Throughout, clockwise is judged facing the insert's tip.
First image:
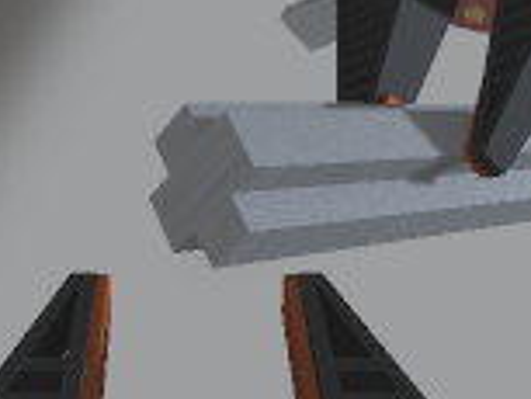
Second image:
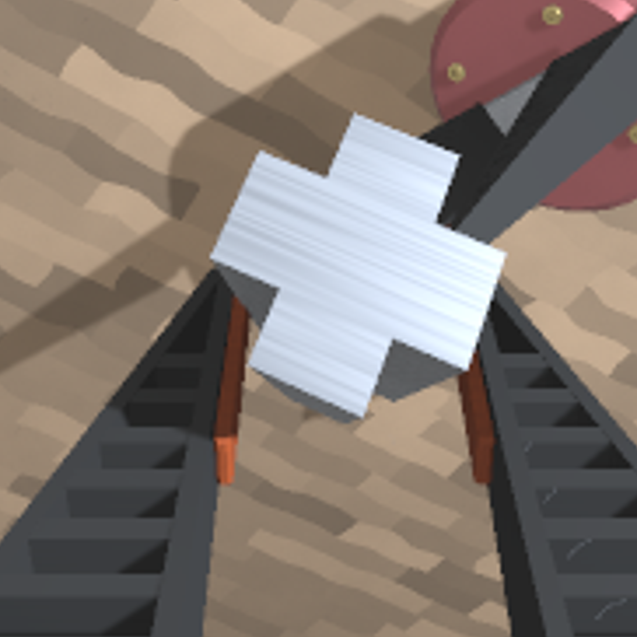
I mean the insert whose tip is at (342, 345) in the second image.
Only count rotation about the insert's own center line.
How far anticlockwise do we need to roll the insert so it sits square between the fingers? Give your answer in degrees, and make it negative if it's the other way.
-23
